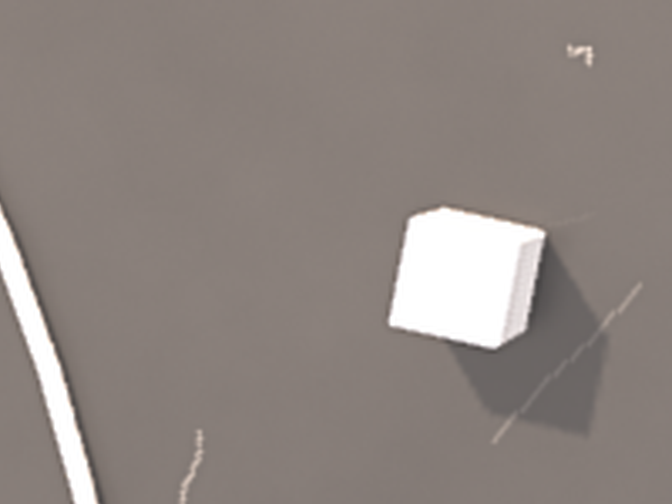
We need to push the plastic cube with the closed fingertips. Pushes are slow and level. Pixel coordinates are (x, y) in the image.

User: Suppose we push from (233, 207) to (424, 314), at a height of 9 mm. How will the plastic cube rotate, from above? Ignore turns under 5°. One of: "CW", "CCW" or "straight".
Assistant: CCW

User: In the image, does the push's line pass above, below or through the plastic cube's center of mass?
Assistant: Below it

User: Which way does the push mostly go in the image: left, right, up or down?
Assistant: right
